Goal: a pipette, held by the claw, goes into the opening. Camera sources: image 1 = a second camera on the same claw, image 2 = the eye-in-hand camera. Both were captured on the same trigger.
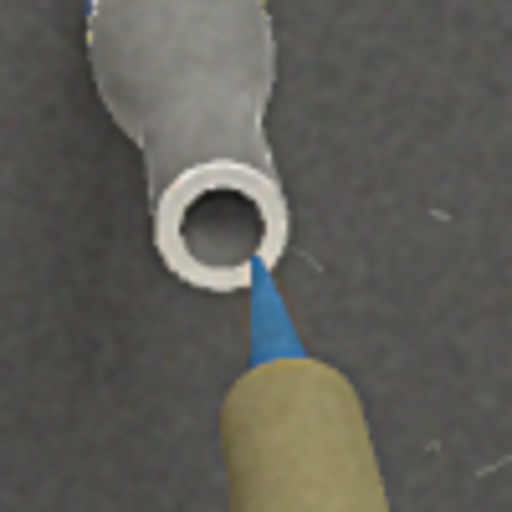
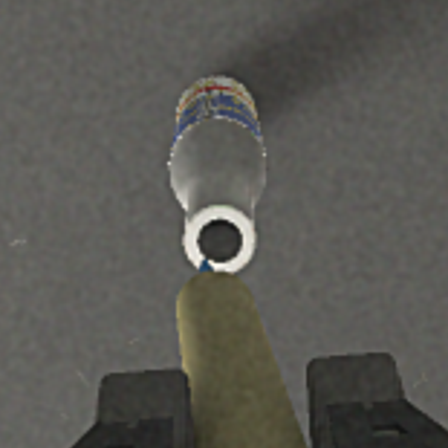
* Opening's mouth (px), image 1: [222, 228]
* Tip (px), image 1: [256, 261]
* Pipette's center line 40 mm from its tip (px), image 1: [304, 485]
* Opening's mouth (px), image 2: [220, 241]
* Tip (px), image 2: [204, 262]
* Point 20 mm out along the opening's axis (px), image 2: [220, 271]
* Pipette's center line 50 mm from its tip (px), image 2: [224, 346]
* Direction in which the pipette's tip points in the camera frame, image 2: [-0.09, -0.22, 0.97]
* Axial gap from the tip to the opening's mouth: 14.5 mm
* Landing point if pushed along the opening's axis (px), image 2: [204, 240]
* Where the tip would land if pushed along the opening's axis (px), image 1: [243, 209]
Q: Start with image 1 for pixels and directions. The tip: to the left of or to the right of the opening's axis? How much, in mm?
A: Right, 2.2 mm
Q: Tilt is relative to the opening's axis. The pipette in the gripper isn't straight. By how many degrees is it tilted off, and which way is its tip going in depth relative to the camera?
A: 4°, tip toward the camera
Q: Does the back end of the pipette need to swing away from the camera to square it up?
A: No
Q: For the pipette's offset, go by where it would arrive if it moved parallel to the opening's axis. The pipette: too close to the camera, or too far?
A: Too close
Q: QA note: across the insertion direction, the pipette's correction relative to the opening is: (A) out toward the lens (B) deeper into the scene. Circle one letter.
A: B
